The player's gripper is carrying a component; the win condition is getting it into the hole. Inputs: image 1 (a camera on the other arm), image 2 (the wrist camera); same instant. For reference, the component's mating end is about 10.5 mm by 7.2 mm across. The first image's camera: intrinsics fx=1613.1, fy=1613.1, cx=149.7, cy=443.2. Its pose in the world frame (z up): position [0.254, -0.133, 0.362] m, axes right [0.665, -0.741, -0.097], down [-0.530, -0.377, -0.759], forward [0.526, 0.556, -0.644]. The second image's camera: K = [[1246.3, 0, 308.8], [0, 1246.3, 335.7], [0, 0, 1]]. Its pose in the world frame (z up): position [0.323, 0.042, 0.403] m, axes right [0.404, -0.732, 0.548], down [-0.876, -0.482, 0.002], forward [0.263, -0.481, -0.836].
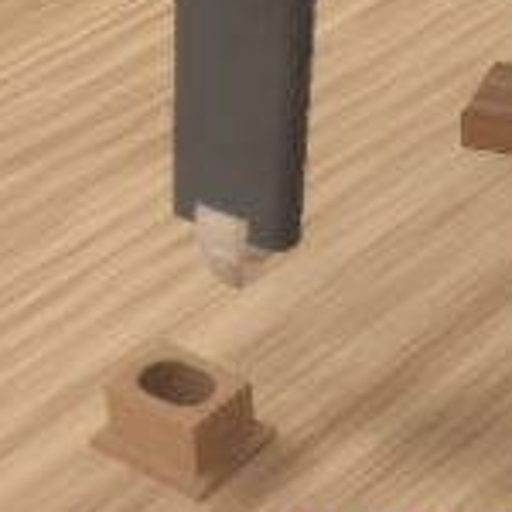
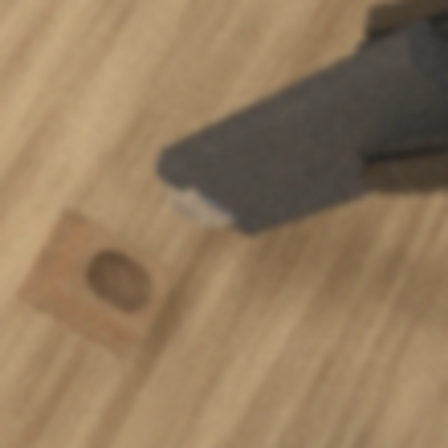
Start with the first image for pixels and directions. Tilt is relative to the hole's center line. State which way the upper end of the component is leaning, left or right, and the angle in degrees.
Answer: Right, 6 degrees
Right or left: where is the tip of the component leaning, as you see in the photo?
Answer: left
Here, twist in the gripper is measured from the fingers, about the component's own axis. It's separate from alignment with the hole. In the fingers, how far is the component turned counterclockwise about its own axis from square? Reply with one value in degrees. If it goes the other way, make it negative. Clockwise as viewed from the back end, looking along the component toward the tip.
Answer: -28
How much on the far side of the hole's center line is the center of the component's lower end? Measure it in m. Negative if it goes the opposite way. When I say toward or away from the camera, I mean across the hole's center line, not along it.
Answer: 0.0090
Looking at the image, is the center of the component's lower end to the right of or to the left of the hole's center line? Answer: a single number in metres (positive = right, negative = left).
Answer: 0.0082
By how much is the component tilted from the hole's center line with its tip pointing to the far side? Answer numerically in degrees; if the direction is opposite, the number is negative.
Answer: -7
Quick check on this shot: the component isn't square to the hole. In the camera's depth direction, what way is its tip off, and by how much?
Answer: Toward the camera, 7°
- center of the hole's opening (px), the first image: (176, 382)
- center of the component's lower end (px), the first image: (233, 279)
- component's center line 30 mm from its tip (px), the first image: (242, 47)
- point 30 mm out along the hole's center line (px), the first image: (154, 173)
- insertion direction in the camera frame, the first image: [0.10, 0.76, 0.64]
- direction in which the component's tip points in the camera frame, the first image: [-0.01, 0.83, 0.55]
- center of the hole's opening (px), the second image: (120, 281)
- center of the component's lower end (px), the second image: (182, 203)
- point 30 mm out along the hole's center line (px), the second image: (222, 273)
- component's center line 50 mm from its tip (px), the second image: (422, 103)
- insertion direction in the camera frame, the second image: [-0.55, 0.00, 0.84]
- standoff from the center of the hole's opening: 0.0085 m
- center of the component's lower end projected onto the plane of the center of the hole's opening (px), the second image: (155, 208)
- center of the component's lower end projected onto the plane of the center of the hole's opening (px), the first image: (237, 333)
